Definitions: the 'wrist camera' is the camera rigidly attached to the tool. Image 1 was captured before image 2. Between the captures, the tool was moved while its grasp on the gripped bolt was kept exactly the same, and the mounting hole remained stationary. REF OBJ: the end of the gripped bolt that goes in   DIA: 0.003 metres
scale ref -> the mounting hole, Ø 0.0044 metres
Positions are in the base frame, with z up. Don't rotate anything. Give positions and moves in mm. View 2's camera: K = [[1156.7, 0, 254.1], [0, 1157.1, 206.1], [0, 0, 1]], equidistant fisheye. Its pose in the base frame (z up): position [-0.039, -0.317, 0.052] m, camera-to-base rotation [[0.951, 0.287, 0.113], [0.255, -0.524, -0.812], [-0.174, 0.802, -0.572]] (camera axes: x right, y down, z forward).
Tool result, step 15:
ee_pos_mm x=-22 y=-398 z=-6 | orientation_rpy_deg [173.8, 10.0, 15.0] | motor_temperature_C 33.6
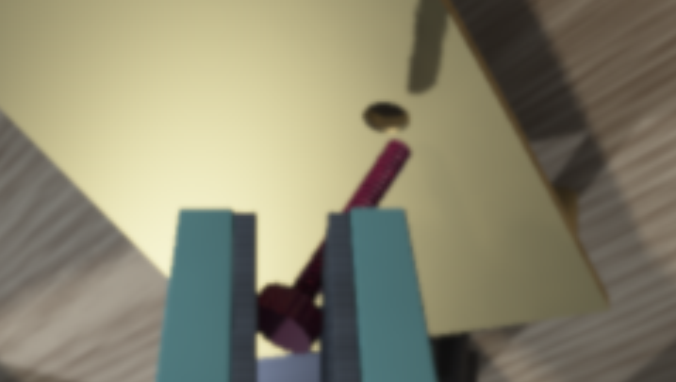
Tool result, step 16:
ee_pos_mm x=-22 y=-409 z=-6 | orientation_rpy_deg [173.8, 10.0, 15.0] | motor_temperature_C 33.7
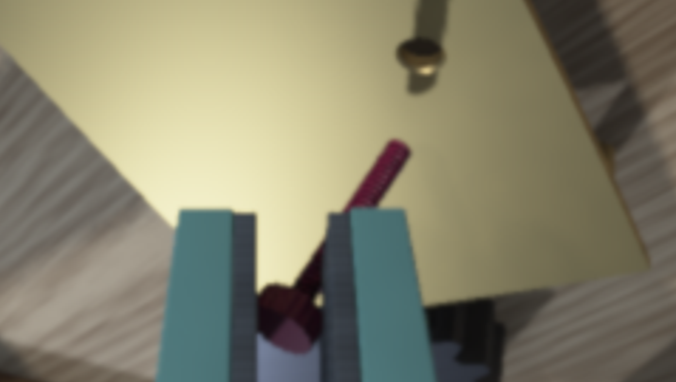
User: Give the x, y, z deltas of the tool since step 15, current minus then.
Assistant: x=0 y=-11 z=0

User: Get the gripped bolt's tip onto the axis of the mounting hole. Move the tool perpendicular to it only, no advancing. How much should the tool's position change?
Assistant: x=-2 y=11 z=0
